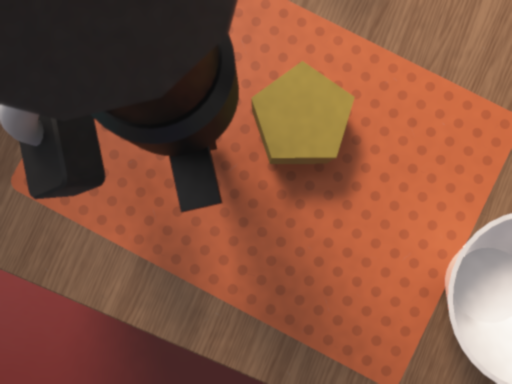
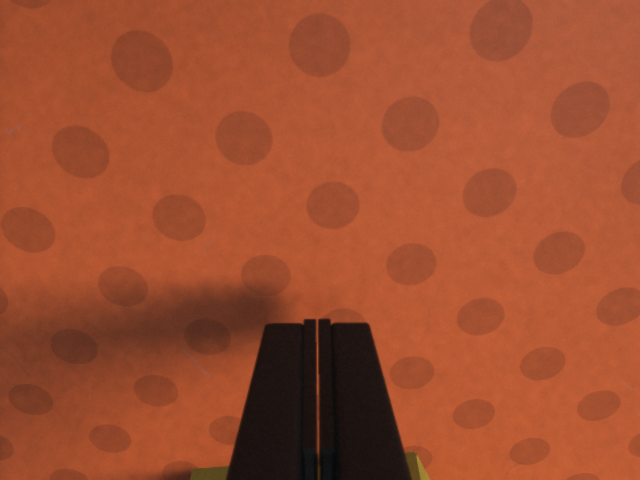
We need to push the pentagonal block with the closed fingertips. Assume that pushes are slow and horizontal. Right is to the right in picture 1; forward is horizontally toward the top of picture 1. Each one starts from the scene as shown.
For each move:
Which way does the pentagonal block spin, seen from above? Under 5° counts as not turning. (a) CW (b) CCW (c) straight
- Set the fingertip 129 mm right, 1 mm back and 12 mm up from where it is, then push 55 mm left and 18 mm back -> a
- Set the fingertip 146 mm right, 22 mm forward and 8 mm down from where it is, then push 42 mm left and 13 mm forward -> b
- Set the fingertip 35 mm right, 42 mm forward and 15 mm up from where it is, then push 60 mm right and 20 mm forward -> a
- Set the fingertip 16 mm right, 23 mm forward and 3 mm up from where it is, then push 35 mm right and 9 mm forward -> a
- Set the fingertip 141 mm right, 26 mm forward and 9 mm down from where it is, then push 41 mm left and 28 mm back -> a
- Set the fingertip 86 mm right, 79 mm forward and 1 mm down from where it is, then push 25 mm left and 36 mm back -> b
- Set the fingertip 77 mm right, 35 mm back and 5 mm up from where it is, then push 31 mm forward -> c
